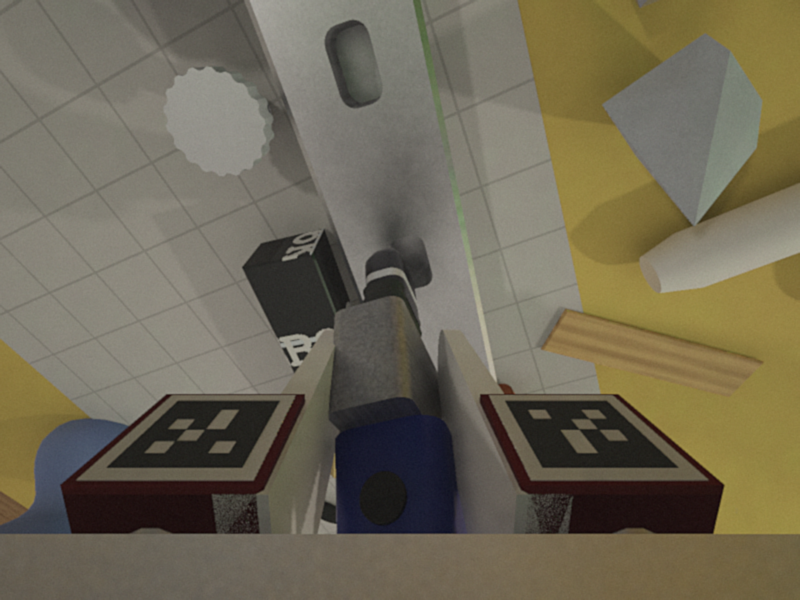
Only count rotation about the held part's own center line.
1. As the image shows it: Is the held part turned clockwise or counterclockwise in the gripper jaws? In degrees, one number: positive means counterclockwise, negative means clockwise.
19
